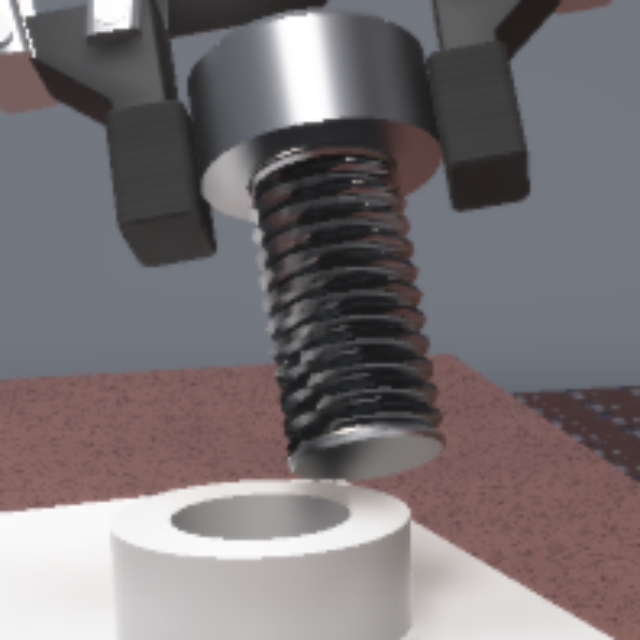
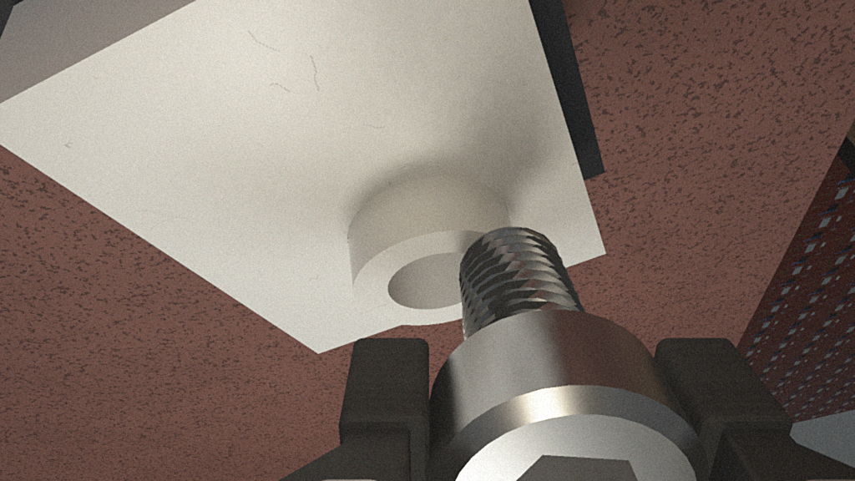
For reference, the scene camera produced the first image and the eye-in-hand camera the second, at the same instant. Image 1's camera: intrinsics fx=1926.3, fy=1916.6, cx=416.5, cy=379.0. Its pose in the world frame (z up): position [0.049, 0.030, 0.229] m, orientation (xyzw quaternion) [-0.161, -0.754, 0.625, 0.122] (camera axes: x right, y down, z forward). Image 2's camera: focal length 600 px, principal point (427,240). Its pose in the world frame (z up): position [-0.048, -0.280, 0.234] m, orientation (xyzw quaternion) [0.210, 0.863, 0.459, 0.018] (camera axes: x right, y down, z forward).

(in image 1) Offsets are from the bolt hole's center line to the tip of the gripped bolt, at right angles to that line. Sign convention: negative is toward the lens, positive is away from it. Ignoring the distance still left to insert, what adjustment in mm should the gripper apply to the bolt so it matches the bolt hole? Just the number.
-7.8
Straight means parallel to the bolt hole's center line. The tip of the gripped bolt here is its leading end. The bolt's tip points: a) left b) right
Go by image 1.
b
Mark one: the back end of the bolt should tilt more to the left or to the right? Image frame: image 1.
right
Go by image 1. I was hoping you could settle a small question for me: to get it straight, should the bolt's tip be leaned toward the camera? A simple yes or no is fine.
No
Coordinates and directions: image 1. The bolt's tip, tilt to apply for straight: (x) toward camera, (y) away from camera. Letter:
y
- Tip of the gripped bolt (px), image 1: (368,459)
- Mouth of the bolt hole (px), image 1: (260,515)
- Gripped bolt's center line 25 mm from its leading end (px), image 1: (338,269)
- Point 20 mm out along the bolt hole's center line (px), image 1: (255,348)
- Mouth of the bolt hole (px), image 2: (439,282)
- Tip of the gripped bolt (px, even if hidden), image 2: (509,271)
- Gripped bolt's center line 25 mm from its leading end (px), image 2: (529,349)
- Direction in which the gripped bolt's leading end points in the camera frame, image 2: [0.00, -0.43, 0.90]
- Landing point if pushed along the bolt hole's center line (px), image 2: (503,251)
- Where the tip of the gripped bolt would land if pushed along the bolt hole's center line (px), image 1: (369,496)
